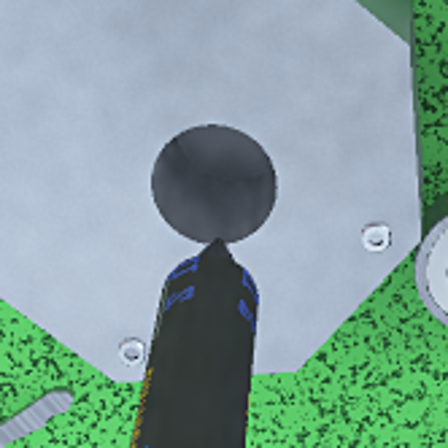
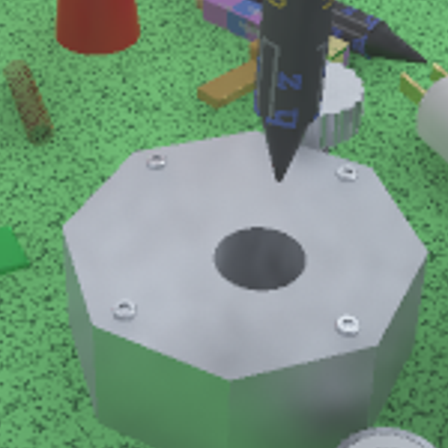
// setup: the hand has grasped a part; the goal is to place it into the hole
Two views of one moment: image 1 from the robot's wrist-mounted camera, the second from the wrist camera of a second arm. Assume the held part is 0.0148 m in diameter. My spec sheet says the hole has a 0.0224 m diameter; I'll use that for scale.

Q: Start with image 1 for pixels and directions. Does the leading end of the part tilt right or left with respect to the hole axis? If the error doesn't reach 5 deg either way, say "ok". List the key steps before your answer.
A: Leading end at [218, 241]
50 mm back along its center line: [196, 391]
If it were straight, that would be at [177, 385]
The difference has a component of 20.1 px right
At about 7.28 px/mm, that's 20.1 / 7.28 = 2.8 mm
Its tail end leans asin(2.8 / 50) = 3° that way, so its leading end points left
Answer: ok
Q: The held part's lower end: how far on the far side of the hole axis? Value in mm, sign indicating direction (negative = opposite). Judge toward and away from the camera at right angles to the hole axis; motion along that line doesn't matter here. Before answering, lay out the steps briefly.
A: Image 1: leading end at [218, 241], hole at [213, 186]
Image 2: leading end at [279, 180], hole at [260, 258]
Let g be the gap along the axis, d the offset away from image 1's camera, and s the offset to the right in image 1
s ≈ 3.6 mm
In image 1 it looks 8.3 mm out along the axis: 0.38 g + 0.93 d - 0.01 s = 8.3
In image 2 it looks 17.8 mm out along the axis: 0.74 g - 0.46 d - 0.49 s = 17.8
Solving: g = 25.5 mm, d = -1.5 mm
Answer: -1.5
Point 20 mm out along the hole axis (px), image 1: [199, 230]
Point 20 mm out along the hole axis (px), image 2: [263, 193]
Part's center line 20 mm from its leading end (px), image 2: [286, 111]
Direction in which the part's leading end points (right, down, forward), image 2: [-0.07, 0.82, 0.57]
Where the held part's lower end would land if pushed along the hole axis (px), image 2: [274, 263]
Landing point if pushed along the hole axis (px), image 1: [235, 184]
